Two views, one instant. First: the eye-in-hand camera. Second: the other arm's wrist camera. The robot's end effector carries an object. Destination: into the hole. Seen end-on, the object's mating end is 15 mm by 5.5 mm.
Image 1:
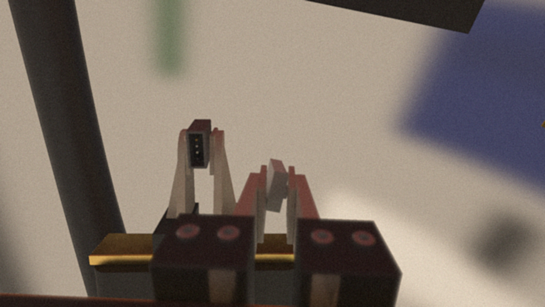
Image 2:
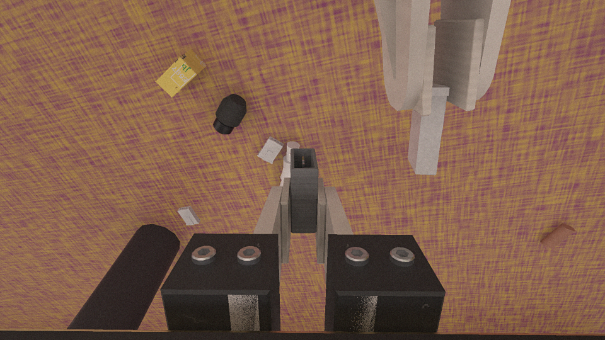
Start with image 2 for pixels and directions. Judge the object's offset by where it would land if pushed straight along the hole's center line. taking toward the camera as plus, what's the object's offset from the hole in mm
+3.3 mm
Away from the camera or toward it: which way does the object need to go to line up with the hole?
away
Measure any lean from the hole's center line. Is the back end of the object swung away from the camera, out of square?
Yes
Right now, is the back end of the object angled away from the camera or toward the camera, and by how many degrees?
Away from the camera, 6 degrees
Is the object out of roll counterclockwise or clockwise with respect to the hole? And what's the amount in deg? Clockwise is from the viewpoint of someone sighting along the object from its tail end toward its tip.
Clockwise, 12°
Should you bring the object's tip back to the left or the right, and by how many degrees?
The left, 2°
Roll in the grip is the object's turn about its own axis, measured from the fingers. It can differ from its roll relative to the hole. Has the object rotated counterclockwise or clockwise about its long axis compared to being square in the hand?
Clockwise
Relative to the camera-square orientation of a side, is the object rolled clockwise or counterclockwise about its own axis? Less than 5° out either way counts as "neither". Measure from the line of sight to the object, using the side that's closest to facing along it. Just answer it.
Counterclockwise
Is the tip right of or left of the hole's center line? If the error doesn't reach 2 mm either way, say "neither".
Right
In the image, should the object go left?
Yes
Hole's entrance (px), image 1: (196, 150)
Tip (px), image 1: (272, 174)
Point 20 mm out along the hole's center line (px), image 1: (188, 167)
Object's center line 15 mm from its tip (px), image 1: (275, 185)
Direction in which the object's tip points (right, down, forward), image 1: [-0.08, -0.23, 0.97]
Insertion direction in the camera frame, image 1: [-0.09, -0.34, 0.94]
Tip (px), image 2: (420, 166)
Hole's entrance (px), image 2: (303, 157)
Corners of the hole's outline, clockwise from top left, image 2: (293, 149), (311, 149), (314, 167), (294, 168)
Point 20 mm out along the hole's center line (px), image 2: (304, 97)
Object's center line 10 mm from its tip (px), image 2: (424, 133)
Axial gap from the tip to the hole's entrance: 1.8 mm
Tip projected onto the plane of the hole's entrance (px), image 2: (419, 172)
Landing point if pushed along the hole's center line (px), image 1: (271, 172)
